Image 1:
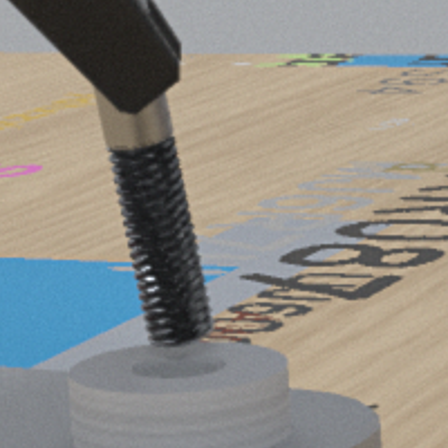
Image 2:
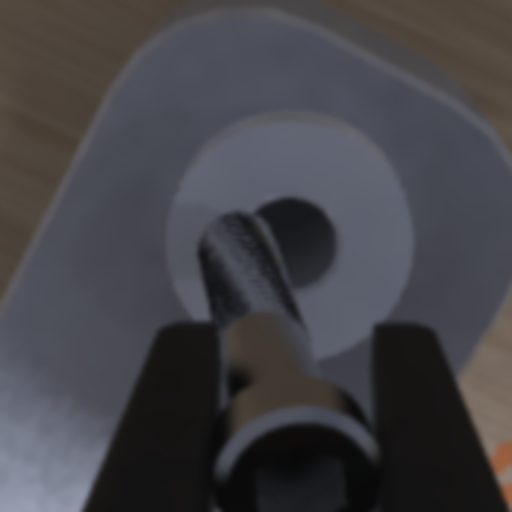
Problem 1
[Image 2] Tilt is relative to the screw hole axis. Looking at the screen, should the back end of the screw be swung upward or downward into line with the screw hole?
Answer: upward

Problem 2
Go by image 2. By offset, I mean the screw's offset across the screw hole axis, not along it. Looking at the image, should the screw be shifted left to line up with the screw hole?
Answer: No

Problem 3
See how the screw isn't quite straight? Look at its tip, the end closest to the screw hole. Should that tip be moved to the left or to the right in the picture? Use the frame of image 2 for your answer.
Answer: Right

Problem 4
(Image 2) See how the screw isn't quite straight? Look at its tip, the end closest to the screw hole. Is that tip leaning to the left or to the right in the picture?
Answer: Left

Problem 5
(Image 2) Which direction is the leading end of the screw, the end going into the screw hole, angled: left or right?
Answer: left
